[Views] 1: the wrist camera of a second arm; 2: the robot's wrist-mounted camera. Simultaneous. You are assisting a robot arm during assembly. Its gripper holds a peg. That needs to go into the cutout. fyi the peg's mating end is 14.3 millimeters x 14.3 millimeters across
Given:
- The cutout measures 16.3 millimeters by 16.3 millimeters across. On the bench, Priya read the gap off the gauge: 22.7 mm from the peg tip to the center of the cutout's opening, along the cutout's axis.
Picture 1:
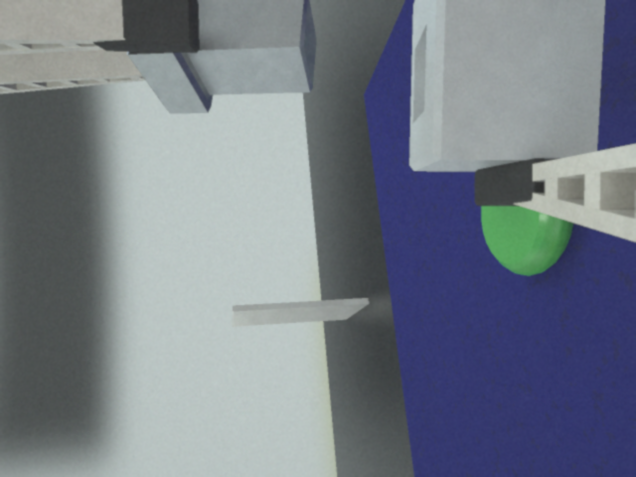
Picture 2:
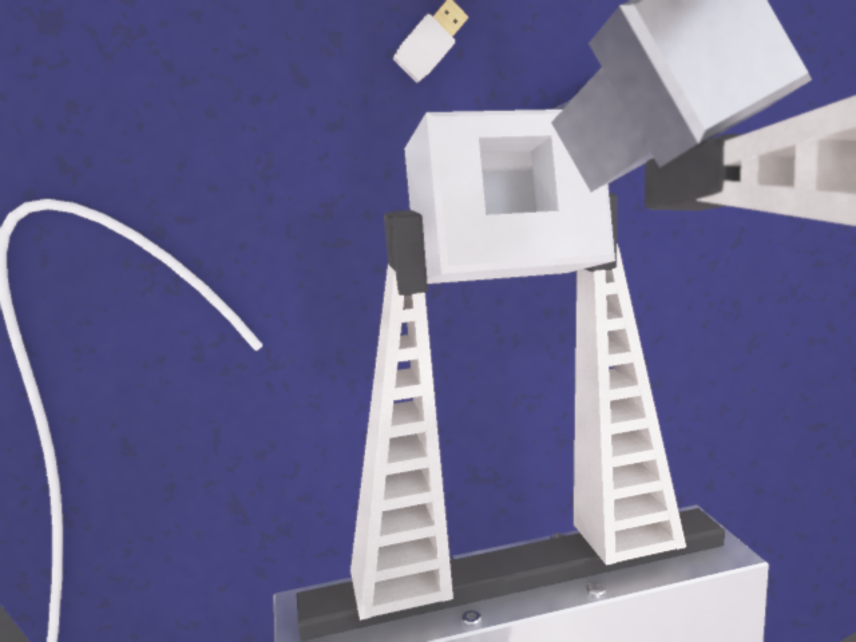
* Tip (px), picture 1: x=310, y=42
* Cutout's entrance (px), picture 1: x=419, y=77
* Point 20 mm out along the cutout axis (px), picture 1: x=323, y=78
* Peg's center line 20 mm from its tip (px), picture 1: x=218, y=46
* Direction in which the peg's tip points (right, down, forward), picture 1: [0.99, 0.02, -0.14]
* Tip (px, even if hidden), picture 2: x=600, y=142
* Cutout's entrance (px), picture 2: x=519, y=174
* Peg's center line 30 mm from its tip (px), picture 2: x=701, y=57
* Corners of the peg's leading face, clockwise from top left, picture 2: x=554, y=125, x=611, y=96, x=646, y=158, x=590, y=188
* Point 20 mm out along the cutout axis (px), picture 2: x=557, y=147
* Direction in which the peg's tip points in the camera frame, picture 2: [-0.20, 0.12, 0.97]
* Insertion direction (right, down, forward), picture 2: [-0.21, 0.03, 0.98]
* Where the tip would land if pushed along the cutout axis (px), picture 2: x=551, y=173
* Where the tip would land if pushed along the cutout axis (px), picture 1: x=420, y=41

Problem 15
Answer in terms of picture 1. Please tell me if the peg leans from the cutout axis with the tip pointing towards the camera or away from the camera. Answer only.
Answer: Towards

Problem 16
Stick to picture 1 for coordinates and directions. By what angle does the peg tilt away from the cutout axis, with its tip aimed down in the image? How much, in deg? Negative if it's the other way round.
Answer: -1

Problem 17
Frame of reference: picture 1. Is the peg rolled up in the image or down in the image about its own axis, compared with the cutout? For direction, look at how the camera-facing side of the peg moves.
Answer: Up

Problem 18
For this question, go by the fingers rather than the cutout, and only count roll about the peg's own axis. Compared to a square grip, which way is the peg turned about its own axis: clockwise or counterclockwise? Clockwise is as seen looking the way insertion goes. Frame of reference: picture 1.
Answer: Counterclockwise

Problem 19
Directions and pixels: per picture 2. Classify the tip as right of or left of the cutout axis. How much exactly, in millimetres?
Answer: Right, 7.2 mm

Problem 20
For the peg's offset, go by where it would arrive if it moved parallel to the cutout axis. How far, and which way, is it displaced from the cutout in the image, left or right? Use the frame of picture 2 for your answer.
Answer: 7.2 mm right
